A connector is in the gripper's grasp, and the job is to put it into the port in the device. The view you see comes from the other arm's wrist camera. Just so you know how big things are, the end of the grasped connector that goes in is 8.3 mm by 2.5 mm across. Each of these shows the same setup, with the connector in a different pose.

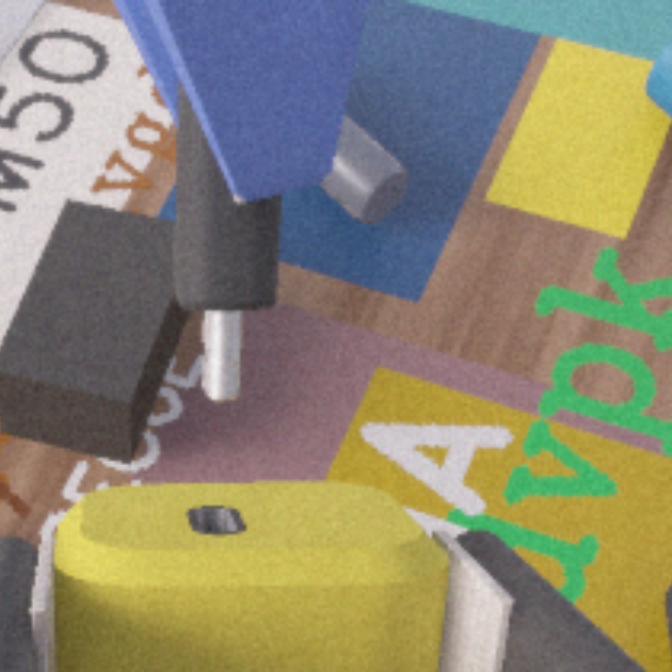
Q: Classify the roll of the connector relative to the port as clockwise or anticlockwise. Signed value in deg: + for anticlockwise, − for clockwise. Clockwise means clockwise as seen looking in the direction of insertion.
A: 0.0

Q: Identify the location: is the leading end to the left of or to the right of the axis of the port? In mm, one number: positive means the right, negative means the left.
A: 0.0

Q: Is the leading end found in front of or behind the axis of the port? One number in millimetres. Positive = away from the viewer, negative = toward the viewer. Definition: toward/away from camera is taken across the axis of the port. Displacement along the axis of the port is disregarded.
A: 0.0

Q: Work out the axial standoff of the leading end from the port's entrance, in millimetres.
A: 10.6 mm

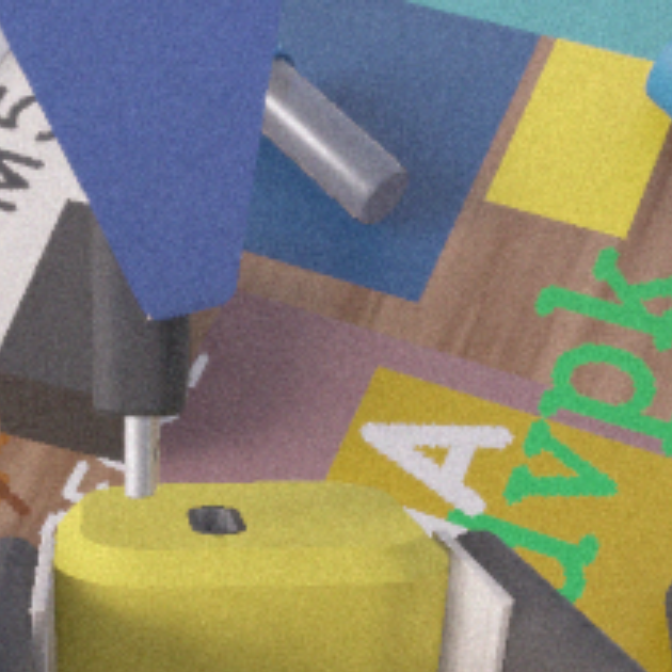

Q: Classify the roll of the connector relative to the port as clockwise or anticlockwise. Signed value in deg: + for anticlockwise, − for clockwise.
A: -5.8

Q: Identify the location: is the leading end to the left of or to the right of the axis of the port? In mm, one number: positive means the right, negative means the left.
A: -6.4

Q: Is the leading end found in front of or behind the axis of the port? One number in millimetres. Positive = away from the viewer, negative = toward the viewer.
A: -0.8

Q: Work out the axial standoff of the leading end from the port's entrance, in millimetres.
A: 2.9 mm

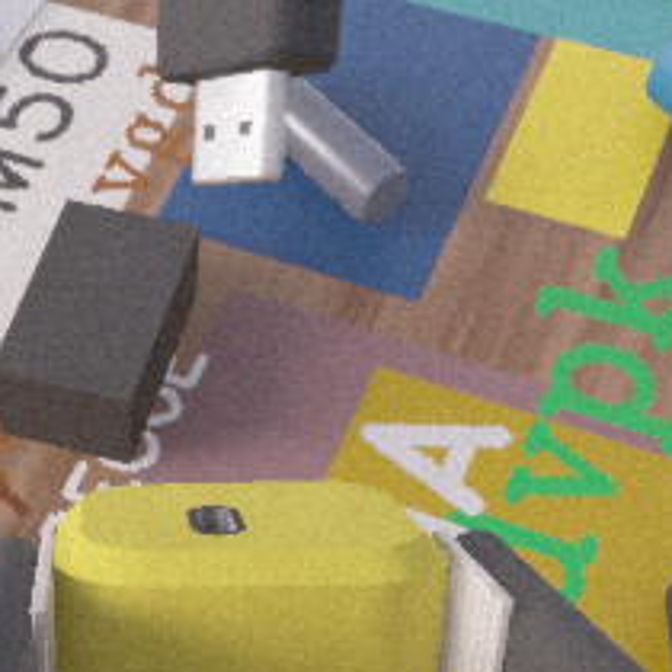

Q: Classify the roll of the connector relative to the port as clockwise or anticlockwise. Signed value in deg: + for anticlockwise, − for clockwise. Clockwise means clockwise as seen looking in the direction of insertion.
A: 39.4

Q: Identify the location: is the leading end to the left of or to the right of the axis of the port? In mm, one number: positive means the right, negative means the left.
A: 0.7

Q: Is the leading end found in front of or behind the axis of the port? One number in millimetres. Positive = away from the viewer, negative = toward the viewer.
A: -3.8

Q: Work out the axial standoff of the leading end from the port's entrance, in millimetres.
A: 26.4 mm

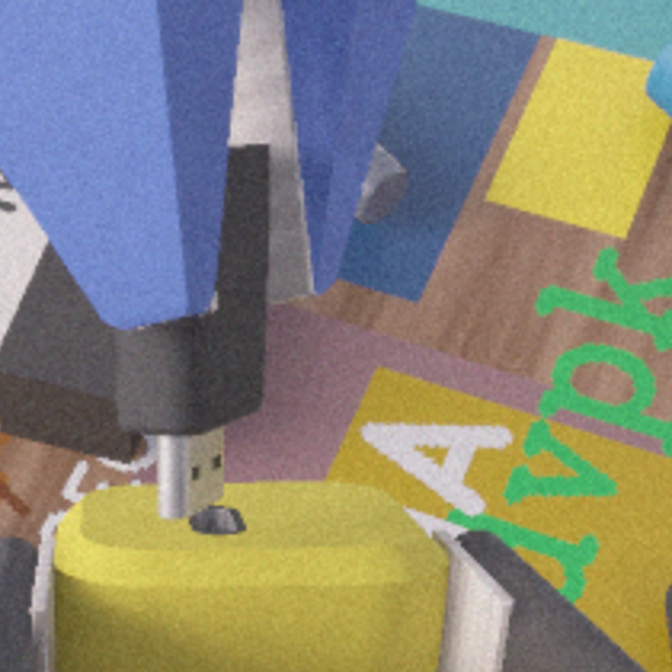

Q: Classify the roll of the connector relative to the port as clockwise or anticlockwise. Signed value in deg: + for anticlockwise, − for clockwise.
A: -31.0

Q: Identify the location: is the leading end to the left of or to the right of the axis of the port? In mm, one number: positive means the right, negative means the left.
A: -2.0

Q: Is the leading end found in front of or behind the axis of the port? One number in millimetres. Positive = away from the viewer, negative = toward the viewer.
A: -8.2

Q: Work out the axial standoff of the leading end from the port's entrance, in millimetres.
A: 3.0 mm

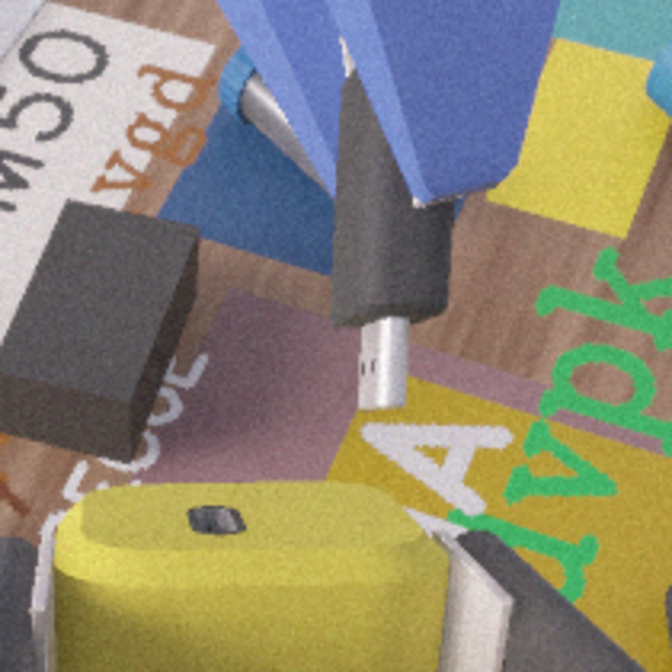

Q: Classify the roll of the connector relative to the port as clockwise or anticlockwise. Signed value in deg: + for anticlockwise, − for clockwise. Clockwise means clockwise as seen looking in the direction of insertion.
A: 0.6

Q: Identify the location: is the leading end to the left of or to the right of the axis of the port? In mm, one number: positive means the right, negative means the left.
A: 13.3

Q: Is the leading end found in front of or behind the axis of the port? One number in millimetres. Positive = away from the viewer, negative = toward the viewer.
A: 3.0

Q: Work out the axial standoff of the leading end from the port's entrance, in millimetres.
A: 9.0 mm

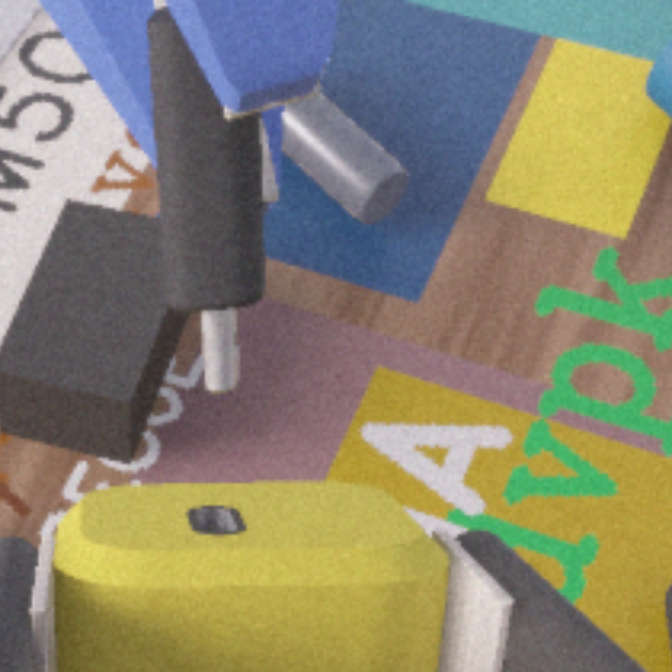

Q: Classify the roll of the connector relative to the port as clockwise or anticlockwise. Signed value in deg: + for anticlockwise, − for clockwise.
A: -6.6

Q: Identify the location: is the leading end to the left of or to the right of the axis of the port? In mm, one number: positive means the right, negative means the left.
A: 0.2

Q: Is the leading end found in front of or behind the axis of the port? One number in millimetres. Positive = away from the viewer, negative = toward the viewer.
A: -1.4

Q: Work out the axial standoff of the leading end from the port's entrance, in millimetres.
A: 12.2 mm

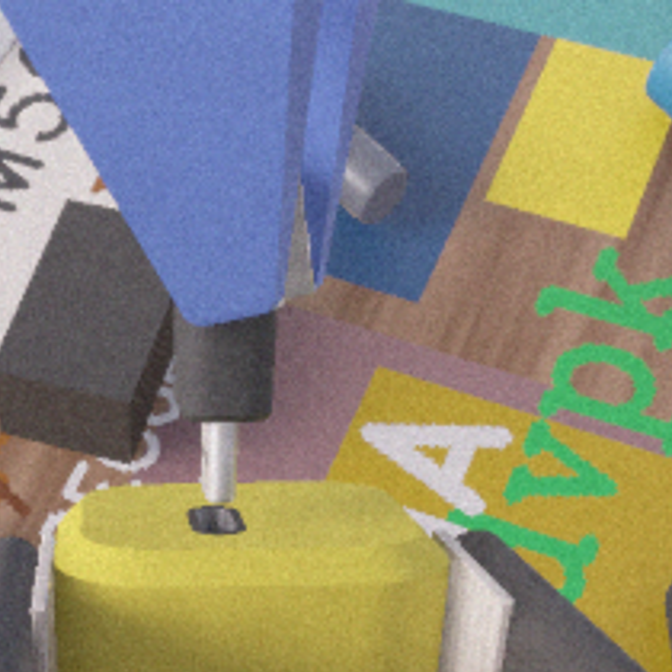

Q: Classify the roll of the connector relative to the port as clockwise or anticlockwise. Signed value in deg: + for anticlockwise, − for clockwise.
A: 0.0

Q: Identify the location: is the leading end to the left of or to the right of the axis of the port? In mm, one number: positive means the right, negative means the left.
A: 0.1

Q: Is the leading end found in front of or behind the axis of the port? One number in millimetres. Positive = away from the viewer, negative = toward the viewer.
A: 0.1

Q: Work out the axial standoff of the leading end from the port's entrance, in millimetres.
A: 2.3 mm

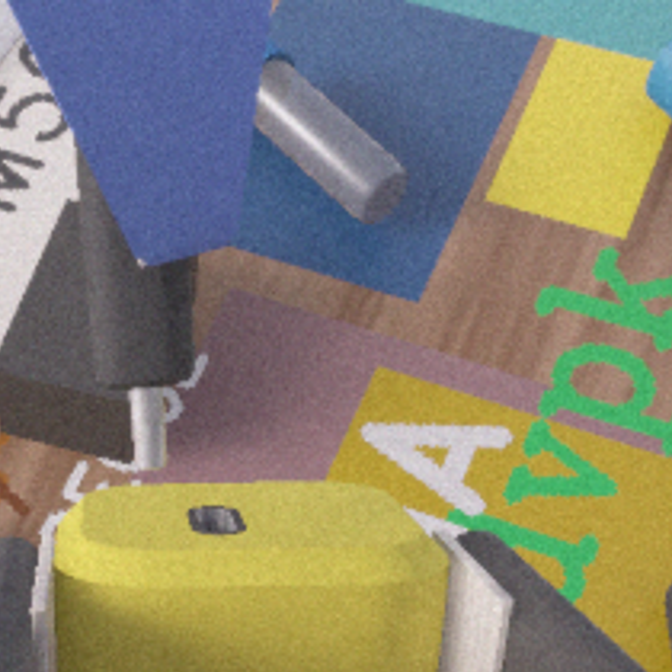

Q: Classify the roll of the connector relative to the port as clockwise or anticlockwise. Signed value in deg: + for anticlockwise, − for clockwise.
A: -0.3

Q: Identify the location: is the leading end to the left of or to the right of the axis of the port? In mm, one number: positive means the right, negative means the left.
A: -5.5

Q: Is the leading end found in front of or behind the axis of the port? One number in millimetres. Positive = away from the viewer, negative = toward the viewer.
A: -6.5

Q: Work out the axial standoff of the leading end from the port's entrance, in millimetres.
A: 6.9 mm
